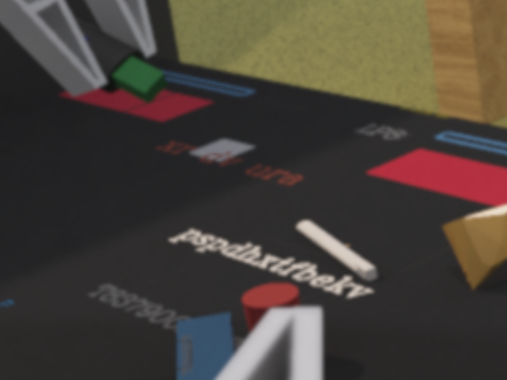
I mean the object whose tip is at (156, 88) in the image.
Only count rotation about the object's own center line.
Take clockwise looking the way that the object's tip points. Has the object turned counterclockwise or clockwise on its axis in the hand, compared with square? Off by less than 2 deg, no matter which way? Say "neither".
Clockwise

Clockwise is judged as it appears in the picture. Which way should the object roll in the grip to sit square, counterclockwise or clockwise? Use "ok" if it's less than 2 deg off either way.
Clockwise

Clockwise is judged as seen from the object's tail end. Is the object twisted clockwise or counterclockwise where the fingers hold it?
Clockwise
